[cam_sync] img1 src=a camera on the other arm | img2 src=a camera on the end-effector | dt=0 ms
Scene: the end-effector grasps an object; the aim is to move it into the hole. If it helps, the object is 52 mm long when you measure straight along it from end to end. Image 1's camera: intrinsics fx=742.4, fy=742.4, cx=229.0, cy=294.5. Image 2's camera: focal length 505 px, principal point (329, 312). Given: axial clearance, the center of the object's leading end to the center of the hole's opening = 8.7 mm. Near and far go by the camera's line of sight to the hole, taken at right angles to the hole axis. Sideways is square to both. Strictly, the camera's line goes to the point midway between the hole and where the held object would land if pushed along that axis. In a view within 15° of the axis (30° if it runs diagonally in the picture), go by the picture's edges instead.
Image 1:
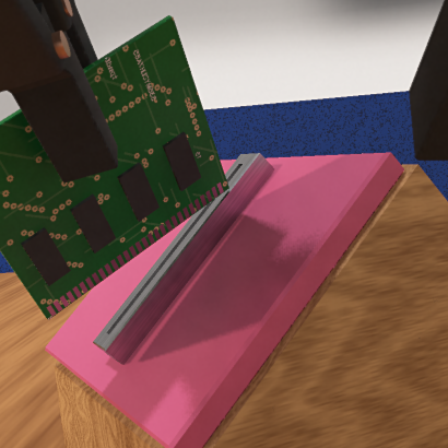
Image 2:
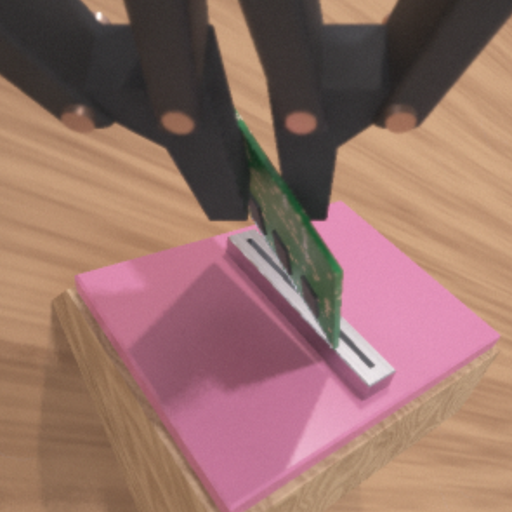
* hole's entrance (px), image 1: (176, 246)
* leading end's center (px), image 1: (141, 250)
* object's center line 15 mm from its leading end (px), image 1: (121, 209)
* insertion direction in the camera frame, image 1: [0.66, 0.61, 0.45]
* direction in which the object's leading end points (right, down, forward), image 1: [0.25, 0.64, 0.73]
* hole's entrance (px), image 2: (305, 297)
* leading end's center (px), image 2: (282, 262)
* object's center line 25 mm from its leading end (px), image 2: (272, 219)
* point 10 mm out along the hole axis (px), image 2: (311, 272)
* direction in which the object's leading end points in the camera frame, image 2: [0.00, 0.33, 0.94]
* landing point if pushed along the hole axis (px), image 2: (277, 284)
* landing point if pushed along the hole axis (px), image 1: (164, 271)
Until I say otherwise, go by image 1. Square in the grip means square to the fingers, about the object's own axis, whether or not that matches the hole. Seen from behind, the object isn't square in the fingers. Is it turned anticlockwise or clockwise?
anticlockwise
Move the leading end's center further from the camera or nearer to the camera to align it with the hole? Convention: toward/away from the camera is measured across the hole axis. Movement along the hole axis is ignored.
further
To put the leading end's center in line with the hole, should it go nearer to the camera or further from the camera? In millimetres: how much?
5.8 mm further
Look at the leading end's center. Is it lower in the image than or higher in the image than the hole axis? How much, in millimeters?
7.3 mm lower
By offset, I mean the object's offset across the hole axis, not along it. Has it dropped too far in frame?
Yes
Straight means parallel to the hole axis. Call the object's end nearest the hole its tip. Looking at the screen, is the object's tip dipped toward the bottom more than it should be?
Yes
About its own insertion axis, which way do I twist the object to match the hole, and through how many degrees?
Counterclockwise, through 6 degrees.
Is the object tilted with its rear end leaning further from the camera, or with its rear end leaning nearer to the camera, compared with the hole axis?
nearer
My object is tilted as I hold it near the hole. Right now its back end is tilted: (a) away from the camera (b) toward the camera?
b
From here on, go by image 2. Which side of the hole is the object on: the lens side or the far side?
the far side
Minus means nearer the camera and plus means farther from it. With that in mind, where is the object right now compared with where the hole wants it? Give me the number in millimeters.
+2.8 mm
